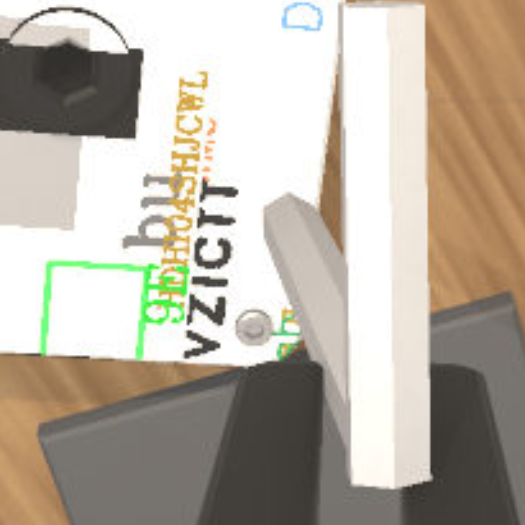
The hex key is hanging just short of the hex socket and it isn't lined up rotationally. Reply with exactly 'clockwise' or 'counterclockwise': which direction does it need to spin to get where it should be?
clockwise

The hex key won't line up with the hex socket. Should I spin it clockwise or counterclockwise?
Spin it 6.4° clockwise.

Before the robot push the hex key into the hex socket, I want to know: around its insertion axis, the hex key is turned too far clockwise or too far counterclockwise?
Too far counterclockwise

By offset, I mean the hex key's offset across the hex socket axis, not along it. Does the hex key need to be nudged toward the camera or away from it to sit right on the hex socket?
Toward it

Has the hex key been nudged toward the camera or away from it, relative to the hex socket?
Away from it

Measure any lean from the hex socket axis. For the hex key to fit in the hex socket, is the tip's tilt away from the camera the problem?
Yes

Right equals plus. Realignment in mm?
-20.1 mm
